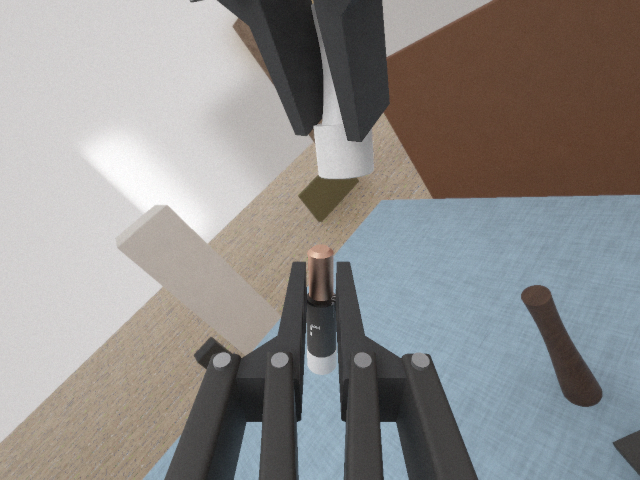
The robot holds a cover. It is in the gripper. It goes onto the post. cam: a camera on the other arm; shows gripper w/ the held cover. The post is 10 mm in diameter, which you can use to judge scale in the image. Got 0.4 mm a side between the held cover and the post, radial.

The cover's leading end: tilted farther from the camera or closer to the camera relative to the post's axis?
closer
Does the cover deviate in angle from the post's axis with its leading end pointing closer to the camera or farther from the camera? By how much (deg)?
closer, 4°
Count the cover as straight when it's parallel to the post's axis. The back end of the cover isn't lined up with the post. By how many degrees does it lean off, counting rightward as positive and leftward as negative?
-6°
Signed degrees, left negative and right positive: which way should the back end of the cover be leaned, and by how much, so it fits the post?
+6°
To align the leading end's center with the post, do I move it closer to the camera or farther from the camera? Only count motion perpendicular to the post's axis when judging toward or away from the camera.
closer
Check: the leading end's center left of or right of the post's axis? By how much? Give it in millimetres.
right, 9.3 mm
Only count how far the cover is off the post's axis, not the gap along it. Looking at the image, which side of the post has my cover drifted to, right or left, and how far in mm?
Right, 9.3 mm
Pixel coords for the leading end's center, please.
(346, 172)
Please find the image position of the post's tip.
(320, 248)
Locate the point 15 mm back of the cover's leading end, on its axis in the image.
(342, 128)
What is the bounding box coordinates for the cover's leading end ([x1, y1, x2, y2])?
[318, 166, 373, 179]
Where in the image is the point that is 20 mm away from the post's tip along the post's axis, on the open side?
(320, 199)
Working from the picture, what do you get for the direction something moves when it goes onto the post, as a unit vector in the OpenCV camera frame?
[0.01, 0.90, 0.44]
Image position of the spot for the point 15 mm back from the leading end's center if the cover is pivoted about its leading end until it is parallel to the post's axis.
(347, 128)
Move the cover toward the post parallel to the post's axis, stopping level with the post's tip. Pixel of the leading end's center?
(344, 244)
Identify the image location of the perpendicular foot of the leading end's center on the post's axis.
(319, 175)
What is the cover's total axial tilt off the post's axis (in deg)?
7°
